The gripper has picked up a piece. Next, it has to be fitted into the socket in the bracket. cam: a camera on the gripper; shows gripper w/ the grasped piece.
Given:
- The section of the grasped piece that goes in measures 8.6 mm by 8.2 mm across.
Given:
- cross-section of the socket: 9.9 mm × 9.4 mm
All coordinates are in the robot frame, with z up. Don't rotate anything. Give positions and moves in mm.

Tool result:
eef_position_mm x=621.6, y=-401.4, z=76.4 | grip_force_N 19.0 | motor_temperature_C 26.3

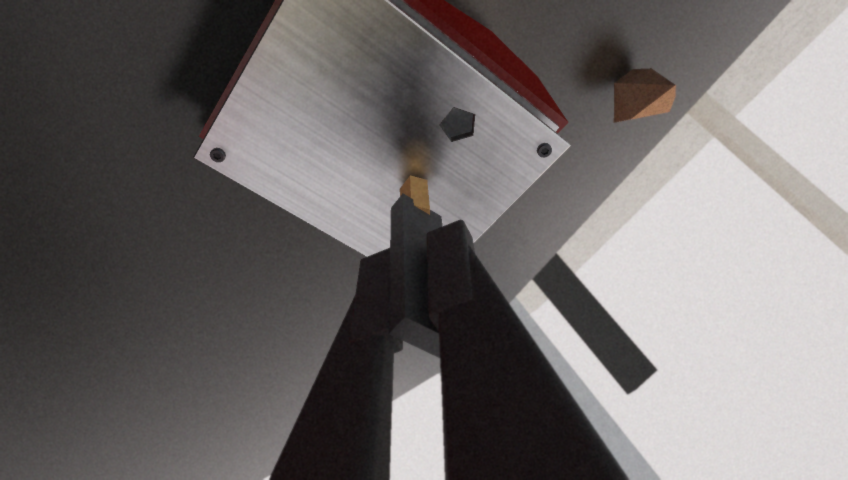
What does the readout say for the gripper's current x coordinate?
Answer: 621.6
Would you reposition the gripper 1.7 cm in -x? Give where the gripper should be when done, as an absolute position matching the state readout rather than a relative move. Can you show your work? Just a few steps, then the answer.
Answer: Now at x=621.6, y=-401.4, z=76.4
Move by x=-17.0, y=0.0, z=0.0
x: 621.6 - 17.0 = 604.6
y: -401.4 + 0.0 = -401.4
z: 76.4 + 0.0 = 76.4
Answer: x=604.6, y=-401.4, z=76.4
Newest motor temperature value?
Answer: 26.3 C
